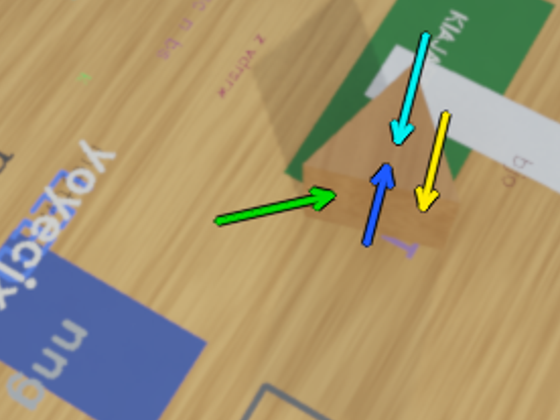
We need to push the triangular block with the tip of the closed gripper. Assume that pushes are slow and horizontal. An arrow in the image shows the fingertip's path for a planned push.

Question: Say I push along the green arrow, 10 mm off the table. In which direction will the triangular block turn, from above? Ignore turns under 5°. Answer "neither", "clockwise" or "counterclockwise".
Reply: neither
